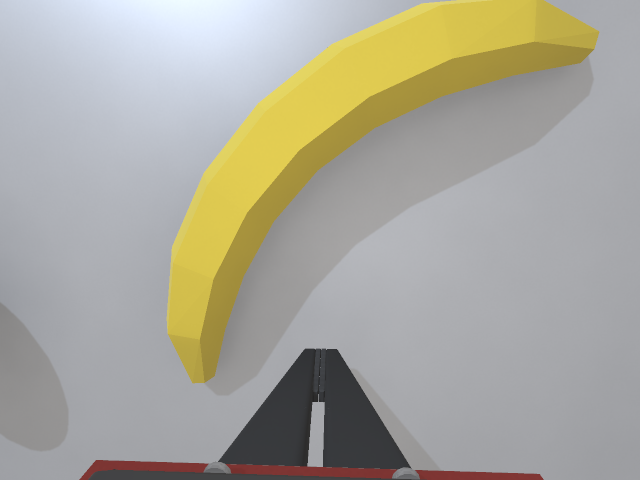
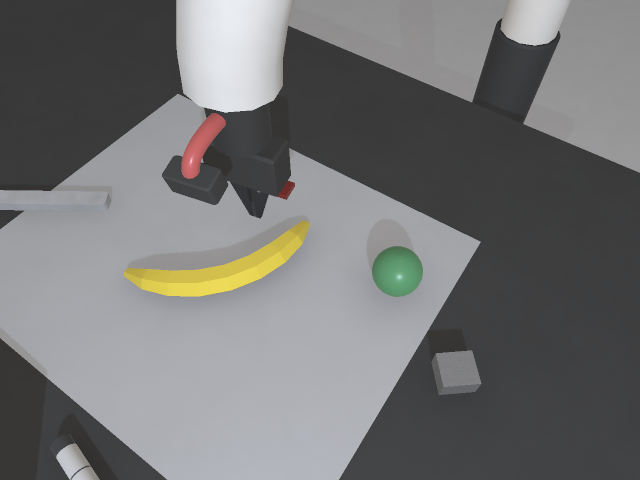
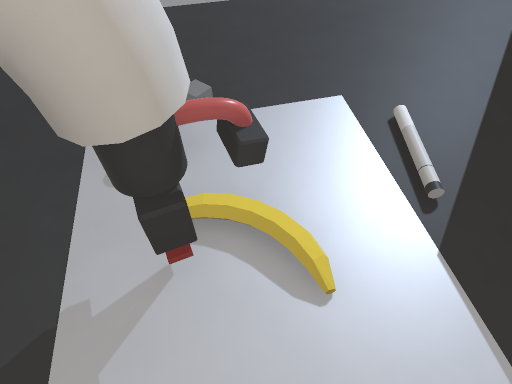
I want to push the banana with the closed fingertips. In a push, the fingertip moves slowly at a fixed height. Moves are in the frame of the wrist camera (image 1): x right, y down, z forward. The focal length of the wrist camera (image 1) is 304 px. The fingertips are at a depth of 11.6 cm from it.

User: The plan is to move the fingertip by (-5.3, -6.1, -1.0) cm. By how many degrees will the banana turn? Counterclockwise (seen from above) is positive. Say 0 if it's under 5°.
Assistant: -29

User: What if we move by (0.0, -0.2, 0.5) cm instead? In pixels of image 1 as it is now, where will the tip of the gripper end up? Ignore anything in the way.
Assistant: (321, 342)
